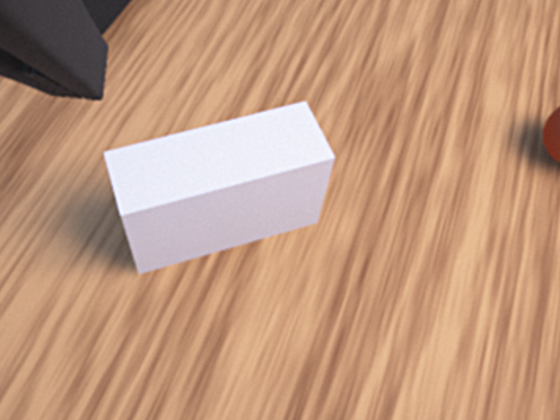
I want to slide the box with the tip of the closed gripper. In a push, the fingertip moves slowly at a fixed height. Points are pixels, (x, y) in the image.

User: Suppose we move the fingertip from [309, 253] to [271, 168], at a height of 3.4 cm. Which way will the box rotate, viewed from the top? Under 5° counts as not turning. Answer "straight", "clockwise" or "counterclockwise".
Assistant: counterclockwise

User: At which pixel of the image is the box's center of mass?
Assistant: [219, 190]

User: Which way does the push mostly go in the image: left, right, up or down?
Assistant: up
